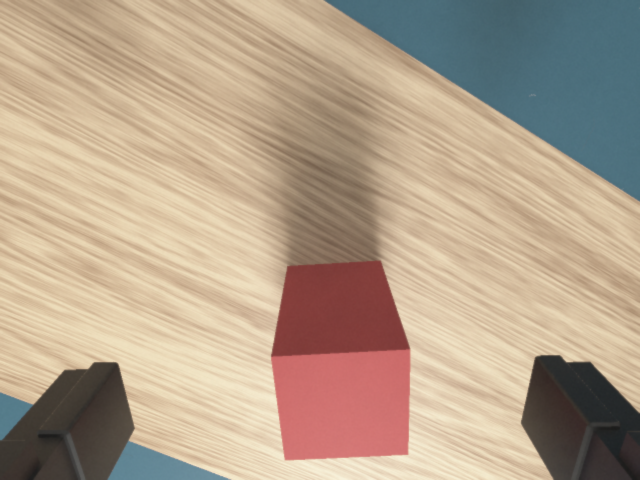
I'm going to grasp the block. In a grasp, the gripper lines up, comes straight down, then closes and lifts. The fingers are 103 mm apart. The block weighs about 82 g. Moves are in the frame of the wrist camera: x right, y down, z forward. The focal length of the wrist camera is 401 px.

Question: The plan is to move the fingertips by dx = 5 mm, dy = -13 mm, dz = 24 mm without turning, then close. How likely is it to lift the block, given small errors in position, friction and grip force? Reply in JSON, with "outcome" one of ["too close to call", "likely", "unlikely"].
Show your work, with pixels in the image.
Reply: Open fingertips: (177, 327) and (502, 322)
Their height above the table: 42 mm
Way in: clear.
The fingers overlap it by 17 mm from their tips.
Width at the pads: 39 mm
Once gripped, the pads press on it head-on.
Weight: about 82 g
Center of mass: (339, 346), 17 mm horizontally from the middle of where it's gripped
The pads can hold that.
Answer: {"outcome": "likely"}
